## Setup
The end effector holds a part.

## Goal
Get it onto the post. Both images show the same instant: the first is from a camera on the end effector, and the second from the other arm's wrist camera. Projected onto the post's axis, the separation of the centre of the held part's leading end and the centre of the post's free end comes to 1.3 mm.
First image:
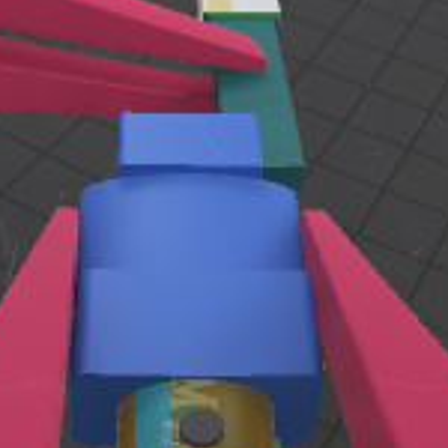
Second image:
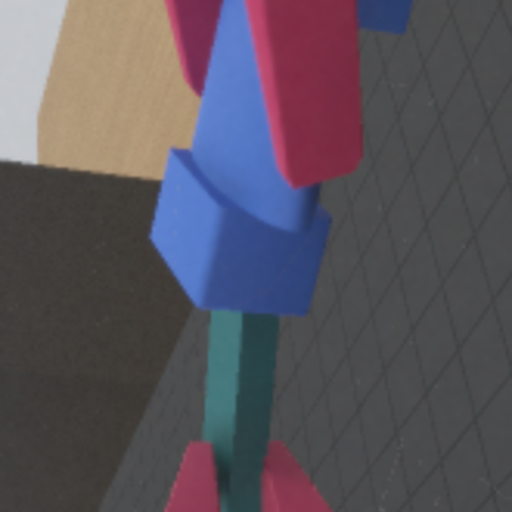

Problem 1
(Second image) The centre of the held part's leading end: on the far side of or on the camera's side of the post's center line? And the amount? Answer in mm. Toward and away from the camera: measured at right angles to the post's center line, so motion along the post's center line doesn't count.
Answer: Camera's side, 14.8 mm
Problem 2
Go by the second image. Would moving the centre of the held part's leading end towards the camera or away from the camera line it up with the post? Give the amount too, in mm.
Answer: Away, 14.8 mm
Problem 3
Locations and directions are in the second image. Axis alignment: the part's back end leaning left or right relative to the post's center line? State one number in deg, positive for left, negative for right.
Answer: -9
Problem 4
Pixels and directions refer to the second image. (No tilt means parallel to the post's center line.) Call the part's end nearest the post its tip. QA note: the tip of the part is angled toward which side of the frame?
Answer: Left
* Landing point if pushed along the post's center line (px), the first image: [186, 140]
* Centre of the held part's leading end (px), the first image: [186, 145]
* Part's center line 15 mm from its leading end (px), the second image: [253, 157]
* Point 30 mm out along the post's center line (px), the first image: [282, 294]
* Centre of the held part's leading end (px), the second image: [225, 276]
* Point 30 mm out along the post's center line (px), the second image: [263, 15]
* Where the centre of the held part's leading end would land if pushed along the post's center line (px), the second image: [224, 286]
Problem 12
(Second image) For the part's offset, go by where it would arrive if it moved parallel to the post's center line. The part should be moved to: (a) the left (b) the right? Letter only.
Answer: b
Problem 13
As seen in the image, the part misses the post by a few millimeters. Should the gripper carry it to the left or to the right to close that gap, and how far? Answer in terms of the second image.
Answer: To the right, 2.7 mm
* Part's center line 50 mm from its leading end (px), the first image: [195, 399]
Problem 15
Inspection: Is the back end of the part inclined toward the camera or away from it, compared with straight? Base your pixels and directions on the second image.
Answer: The back end is inclined 4° away from the camera.
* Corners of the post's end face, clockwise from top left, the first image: [226, 166], [305, 166], [302, 192], [224, 192]
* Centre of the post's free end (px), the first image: [264, 179]
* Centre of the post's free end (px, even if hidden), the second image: [249, 241]
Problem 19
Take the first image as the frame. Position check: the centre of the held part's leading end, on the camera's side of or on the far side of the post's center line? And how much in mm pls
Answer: Camera's side, 9.3 mm
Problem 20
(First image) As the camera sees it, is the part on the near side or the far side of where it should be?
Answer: the near side
